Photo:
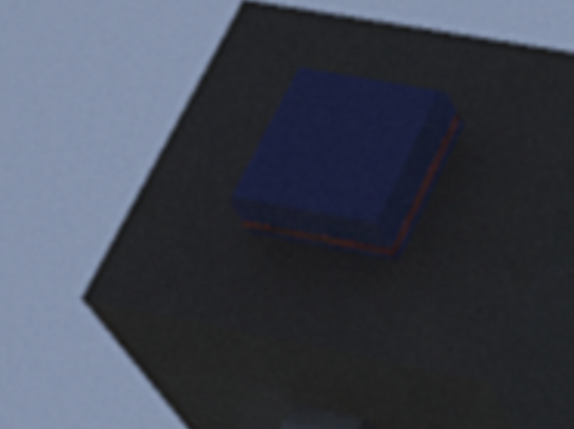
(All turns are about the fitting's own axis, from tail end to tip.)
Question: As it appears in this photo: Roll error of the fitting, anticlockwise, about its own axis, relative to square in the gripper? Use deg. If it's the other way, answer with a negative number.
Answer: -15

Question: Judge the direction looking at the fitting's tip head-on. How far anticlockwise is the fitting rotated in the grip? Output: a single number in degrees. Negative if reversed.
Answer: -15

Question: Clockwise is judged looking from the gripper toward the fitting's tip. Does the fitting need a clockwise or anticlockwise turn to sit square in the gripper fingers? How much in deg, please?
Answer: Clockwise, 15°
